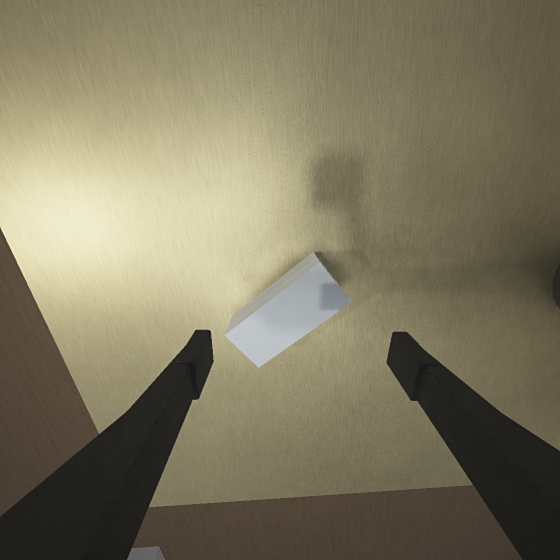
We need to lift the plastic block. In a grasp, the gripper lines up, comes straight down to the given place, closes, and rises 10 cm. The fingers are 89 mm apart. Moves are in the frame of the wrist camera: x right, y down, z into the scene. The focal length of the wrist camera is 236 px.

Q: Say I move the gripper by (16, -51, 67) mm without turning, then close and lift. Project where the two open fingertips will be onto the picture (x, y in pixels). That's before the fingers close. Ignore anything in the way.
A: (256, 257) and (369, 258)

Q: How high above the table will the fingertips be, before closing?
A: 12 mm

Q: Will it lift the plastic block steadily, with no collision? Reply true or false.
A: false
